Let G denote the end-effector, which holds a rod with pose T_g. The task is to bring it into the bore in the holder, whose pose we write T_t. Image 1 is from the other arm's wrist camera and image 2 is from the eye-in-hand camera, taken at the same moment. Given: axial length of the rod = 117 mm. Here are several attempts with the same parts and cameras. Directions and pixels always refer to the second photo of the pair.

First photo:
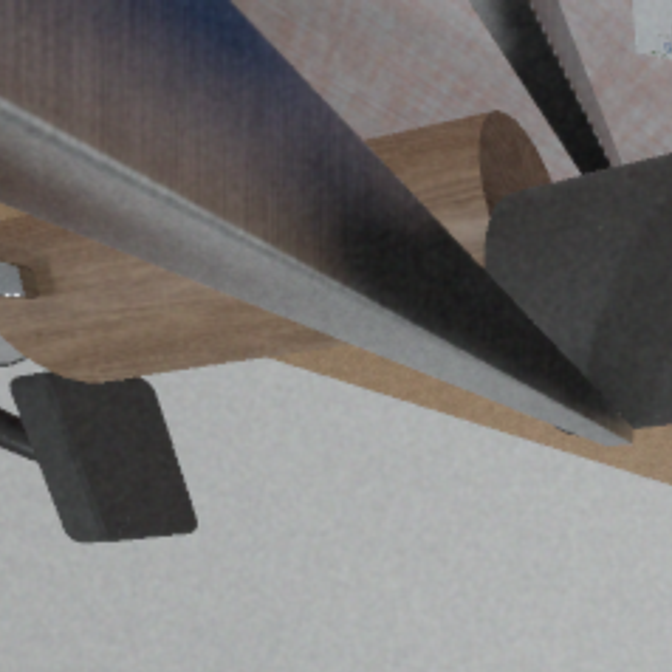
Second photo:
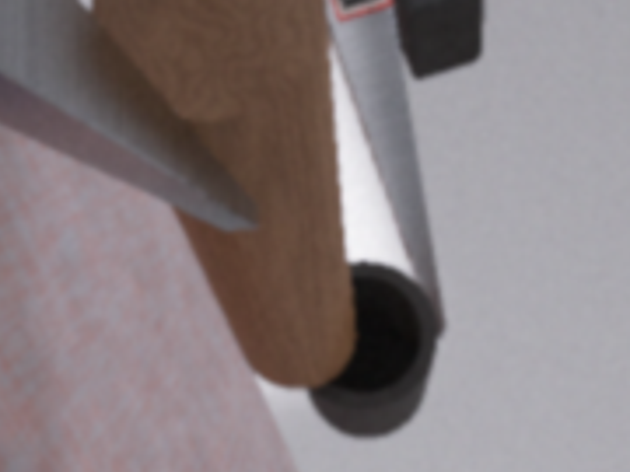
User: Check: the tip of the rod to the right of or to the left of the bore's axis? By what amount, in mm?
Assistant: left, 17.9 mm

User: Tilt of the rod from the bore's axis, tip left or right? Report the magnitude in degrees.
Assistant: left, 1°

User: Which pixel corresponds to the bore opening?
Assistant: [363, 334]

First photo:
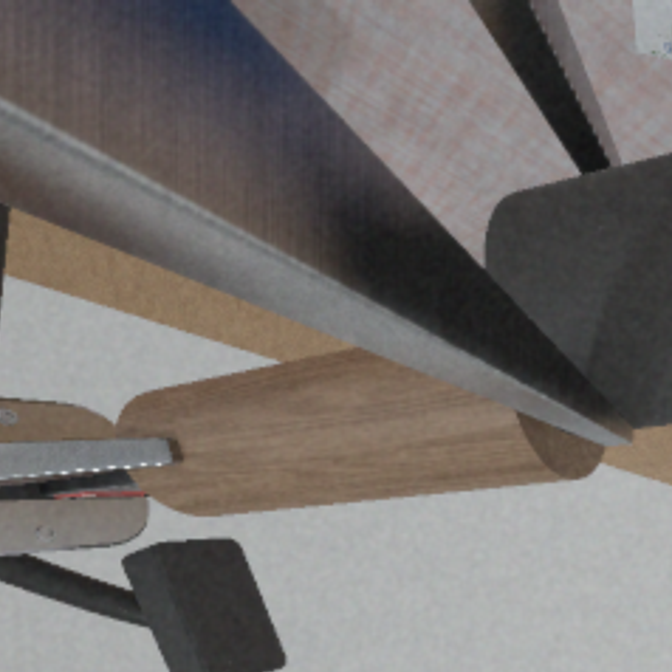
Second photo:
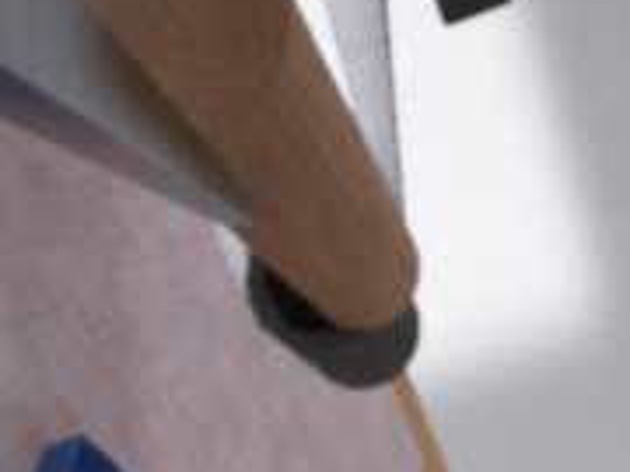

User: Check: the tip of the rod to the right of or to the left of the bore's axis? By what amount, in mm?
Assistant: right, 13.7 mm

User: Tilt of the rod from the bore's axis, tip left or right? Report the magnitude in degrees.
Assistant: 0°

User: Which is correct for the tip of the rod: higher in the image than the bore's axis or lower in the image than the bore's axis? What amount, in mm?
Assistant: higher, 0.2 mm

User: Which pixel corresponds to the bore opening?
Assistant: [317, 275]

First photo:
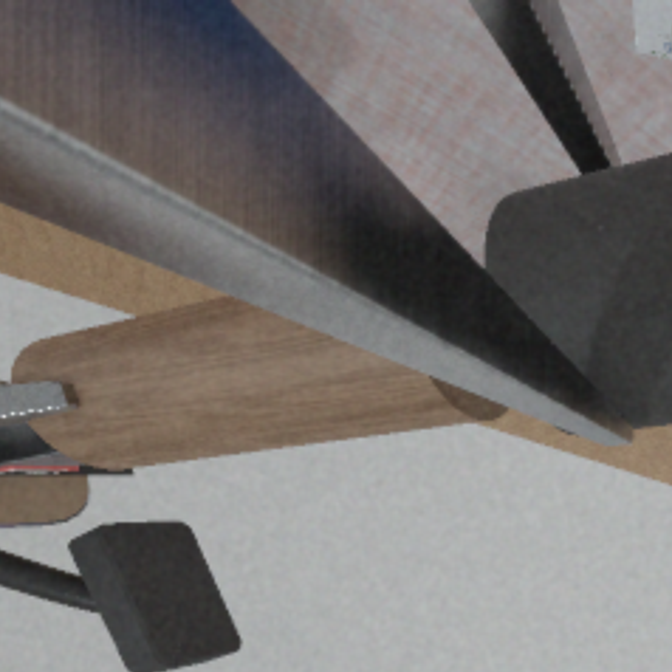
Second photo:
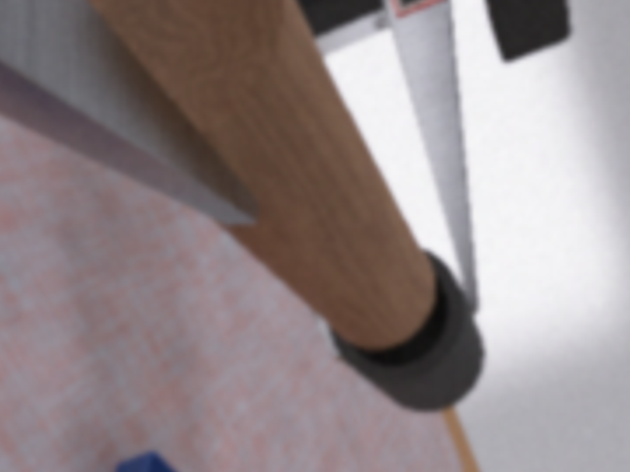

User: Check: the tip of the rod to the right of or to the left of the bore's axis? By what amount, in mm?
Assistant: 0.0 mm

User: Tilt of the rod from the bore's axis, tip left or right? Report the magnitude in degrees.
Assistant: 0°

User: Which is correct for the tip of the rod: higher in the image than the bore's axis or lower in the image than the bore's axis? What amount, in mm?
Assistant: 0.0 mm

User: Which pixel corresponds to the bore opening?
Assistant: [394, 312]

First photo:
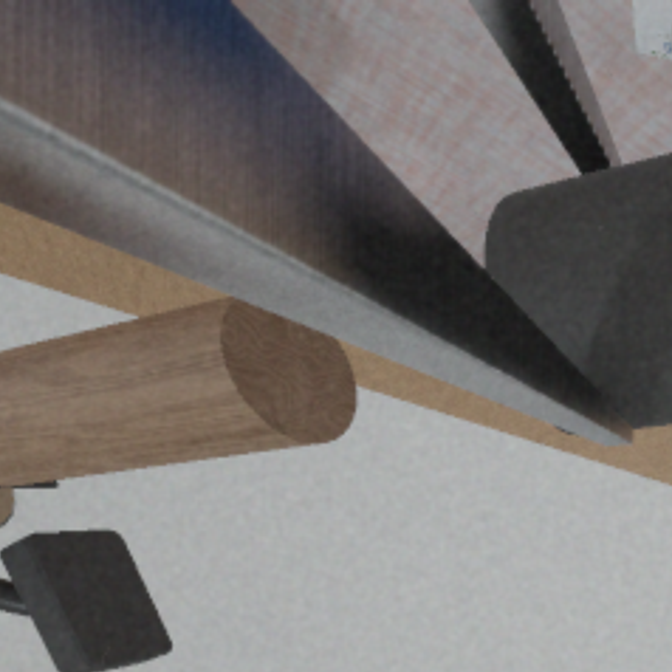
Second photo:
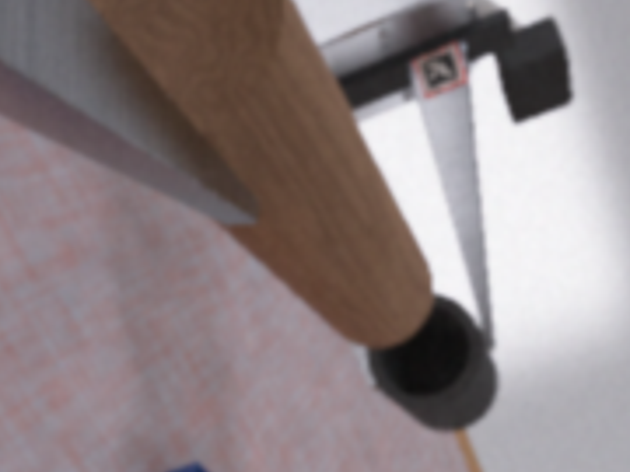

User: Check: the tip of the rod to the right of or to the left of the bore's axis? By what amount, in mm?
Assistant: right, 0.2 mm

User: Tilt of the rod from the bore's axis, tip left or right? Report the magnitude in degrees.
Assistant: 0°

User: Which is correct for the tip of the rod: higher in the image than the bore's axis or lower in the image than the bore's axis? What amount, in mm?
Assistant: 0.0 mm

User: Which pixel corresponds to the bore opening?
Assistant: [423, 350]

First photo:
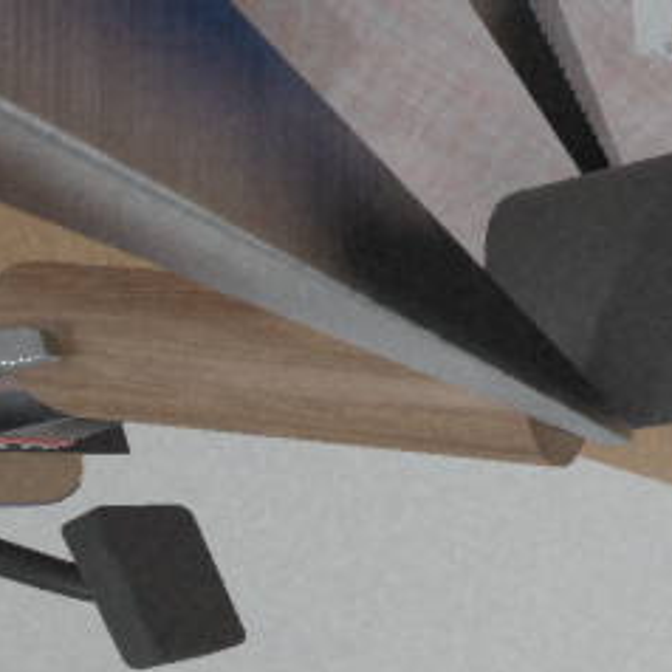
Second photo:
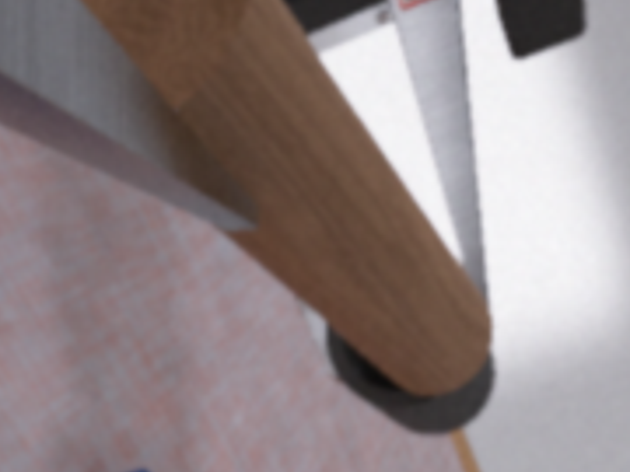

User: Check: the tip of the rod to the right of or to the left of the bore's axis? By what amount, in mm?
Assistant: right, 11.1 mm

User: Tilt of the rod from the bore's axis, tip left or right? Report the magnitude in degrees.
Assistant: right, 10°

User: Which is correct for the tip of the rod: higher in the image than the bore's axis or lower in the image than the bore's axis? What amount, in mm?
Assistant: lower, 3.3 mm

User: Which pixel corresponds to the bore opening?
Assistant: [398, 330]
